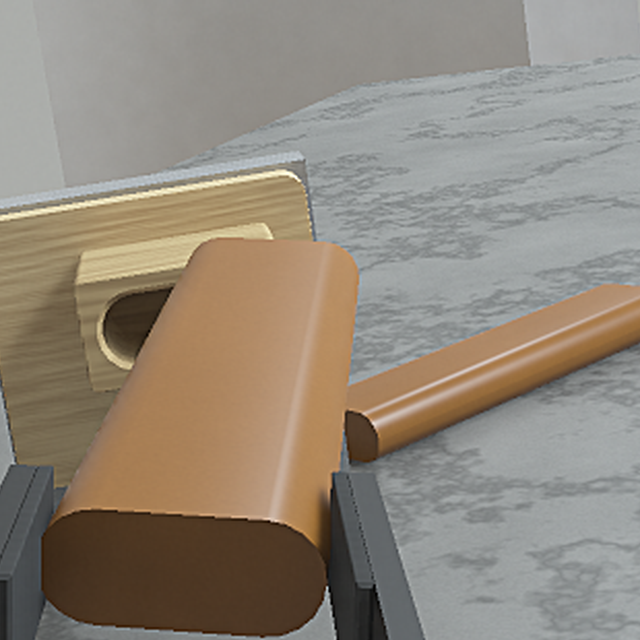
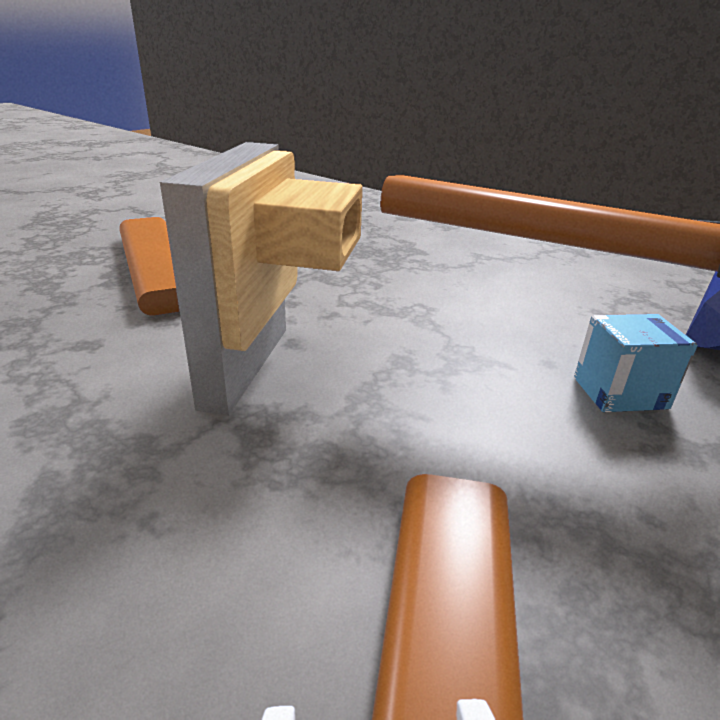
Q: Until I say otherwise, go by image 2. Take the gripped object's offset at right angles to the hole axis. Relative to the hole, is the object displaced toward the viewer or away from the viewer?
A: Away from the viewer
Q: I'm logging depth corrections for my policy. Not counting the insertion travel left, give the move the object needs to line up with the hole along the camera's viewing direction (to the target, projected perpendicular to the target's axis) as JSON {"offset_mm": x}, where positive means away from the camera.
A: {"offset_mm": -13}
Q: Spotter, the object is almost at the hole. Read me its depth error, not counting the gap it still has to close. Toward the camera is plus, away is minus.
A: -13 mm
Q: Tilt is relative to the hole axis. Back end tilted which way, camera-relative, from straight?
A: Toward the camera.
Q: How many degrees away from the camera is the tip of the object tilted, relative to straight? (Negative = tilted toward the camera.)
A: 9°
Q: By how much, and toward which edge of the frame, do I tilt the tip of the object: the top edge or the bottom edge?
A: 4° toward the bottom edge
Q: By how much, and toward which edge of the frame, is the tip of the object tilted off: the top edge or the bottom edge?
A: 4° toward the top edge
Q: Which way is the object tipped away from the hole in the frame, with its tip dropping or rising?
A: rising
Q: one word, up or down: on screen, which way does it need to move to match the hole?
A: down
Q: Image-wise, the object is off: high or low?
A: High
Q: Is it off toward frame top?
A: Yes
